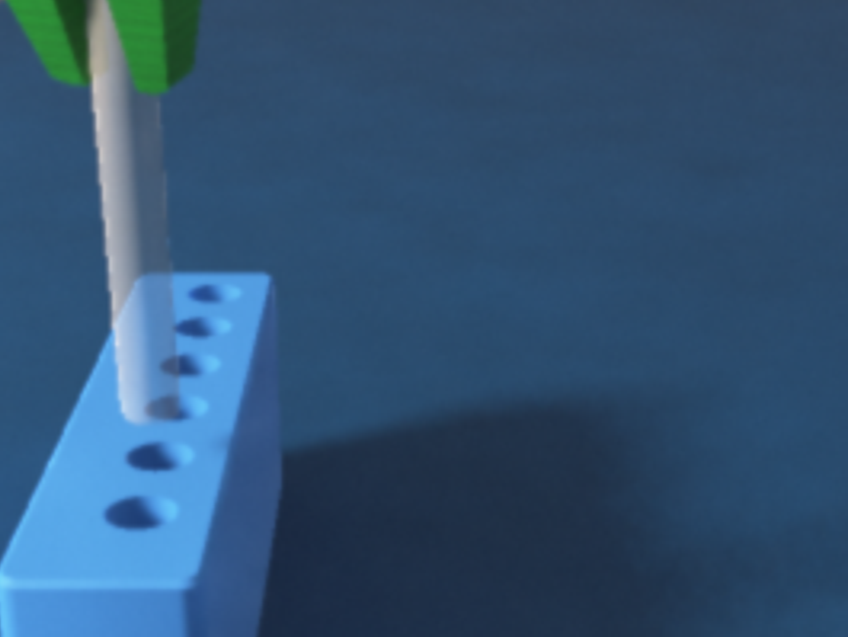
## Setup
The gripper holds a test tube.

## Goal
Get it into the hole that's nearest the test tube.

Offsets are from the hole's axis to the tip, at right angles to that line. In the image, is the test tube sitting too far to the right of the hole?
No
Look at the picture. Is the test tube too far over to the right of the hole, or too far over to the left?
left
